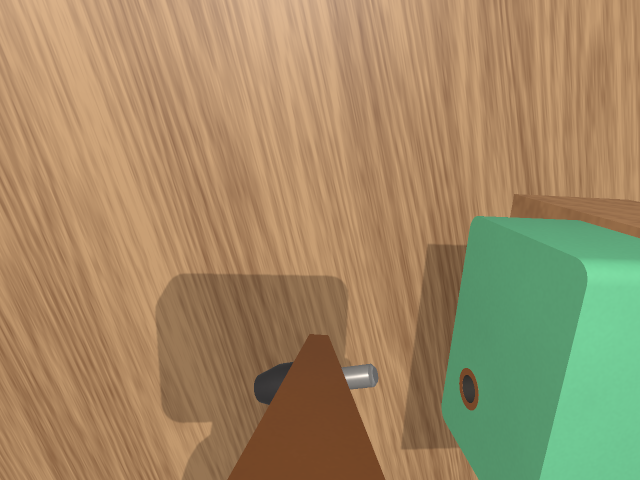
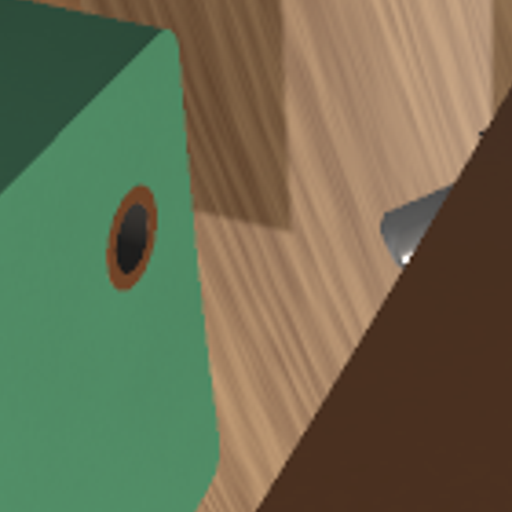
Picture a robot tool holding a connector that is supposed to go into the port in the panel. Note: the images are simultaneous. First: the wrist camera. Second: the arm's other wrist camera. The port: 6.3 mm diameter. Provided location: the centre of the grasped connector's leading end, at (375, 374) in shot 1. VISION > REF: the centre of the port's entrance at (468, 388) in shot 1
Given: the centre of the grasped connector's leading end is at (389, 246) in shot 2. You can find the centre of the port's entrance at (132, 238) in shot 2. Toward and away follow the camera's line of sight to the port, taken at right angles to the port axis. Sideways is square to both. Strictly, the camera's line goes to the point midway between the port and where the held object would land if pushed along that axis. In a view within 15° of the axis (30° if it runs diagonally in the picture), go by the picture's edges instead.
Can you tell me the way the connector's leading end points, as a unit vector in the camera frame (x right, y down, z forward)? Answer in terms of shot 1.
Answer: [0.89, -0.24, -0.39]

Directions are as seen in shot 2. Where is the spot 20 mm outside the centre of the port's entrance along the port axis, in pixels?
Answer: (355, 290)

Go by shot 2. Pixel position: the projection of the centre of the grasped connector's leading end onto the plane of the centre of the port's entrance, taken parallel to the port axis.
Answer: (163, 197)

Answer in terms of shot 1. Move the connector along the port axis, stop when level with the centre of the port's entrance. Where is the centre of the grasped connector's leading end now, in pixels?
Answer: (457, 374)

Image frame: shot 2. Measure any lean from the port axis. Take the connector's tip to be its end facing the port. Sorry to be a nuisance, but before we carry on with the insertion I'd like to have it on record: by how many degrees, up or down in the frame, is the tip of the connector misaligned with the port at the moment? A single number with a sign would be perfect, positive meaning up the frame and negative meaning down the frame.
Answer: -34°

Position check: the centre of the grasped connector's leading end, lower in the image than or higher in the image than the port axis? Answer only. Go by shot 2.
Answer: Higher

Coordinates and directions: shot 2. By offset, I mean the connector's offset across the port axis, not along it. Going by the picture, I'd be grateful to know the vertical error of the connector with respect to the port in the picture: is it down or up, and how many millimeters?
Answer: Up, 4.2 mm

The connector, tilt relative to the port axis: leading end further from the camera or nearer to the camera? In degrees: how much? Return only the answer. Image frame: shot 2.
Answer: Nearer, 4°

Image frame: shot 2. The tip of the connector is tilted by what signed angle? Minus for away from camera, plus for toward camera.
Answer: +4°

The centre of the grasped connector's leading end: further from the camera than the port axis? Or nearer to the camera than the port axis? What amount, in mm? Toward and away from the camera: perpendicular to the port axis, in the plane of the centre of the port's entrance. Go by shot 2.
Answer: Further, 4.7 mm
